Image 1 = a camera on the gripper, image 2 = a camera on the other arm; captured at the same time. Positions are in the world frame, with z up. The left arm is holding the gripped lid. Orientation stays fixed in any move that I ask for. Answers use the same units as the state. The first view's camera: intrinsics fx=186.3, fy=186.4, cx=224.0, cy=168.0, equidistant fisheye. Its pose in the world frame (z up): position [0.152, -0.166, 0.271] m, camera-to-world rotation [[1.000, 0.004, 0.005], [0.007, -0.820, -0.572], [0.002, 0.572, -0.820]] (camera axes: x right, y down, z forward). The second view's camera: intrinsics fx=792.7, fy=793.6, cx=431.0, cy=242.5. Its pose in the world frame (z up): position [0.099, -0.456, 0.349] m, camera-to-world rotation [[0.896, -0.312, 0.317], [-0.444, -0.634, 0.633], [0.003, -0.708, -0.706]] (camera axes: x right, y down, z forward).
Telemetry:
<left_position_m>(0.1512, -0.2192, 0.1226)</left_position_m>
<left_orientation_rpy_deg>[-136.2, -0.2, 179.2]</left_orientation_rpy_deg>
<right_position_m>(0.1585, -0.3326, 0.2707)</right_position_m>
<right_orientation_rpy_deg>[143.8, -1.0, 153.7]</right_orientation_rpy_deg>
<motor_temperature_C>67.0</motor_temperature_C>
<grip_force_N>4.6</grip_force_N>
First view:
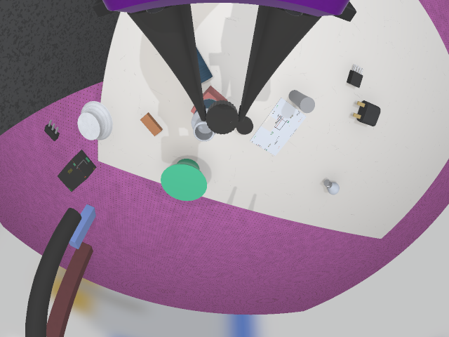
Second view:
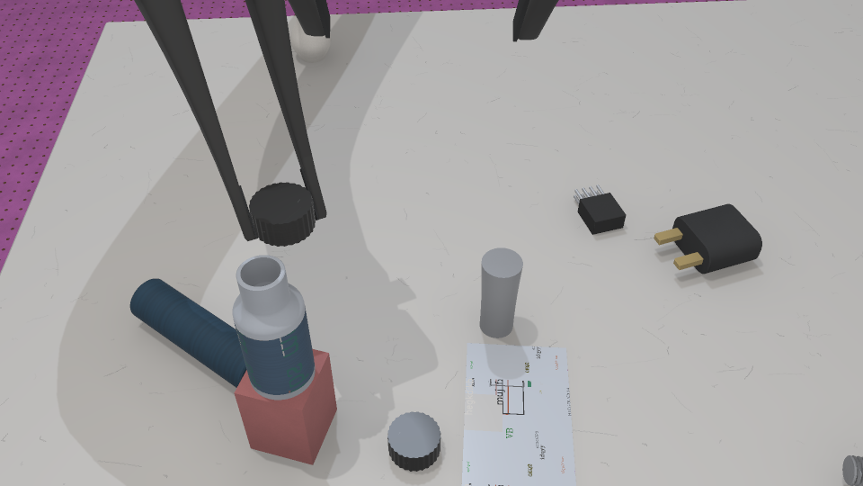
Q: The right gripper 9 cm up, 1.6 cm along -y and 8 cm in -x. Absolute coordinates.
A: (0.0785, -0.3486, 0.3607)
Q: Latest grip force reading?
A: 4.6 N
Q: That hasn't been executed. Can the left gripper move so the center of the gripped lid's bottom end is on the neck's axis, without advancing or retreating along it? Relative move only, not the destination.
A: (-0.0166, -0.0177, 0.0000)
